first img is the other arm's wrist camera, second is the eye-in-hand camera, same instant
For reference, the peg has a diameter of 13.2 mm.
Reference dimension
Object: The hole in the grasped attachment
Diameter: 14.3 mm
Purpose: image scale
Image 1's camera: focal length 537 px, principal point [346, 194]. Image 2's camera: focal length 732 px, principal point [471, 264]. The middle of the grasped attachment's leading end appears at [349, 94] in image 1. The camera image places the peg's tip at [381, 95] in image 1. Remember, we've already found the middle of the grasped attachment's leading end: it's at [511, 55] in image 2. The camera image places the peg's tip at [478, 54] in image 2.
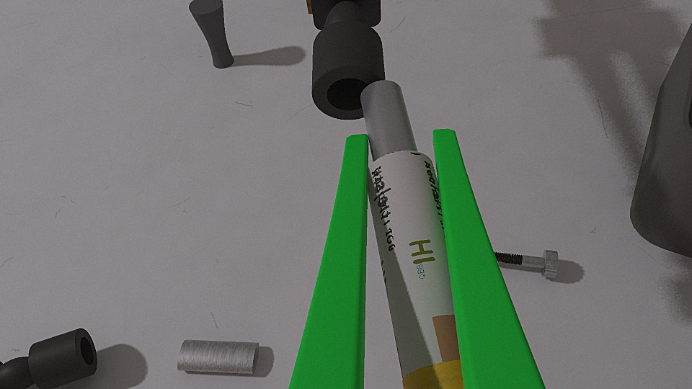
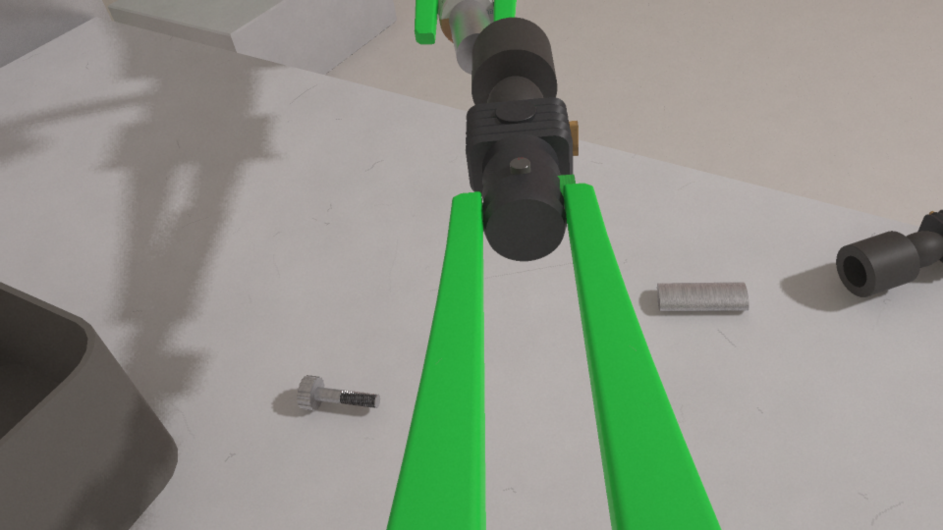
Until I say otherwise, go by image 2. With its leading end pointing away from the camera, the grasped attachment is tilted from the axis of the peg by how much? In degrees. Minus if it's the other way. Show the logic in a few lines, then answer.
If it were straight, the grasped attachment would be seen about 24° from end-on
It's seen about 25° from end-on
Its tail end leans 25 - 24 = 1° away from the camera, so its leading end points towards the camera
So: -1
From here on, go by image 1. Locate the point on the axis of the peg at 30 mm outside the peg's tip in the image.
[366, 33]
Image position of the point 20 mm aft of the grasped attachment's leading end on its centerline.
[347, 53]
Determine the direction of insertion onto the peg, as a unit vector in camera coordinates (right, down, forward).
[0.13, 0.82, -0.56]
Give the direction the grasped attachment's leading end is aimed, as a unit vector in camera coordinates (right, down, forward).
[0.02, 0.82, -0.58]
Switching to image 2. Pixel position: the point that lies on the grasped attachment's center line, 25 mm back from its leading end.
[514, 95]
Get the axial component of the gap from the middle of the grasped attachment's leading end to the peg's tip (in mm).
2.9
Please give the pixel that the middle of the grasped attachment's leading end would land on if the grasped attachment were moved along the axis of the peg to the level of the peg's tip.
[510, 51]
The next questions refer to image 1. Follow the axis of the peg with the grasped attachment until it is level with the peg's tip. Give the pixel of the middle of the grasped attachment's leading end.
[350, 101]
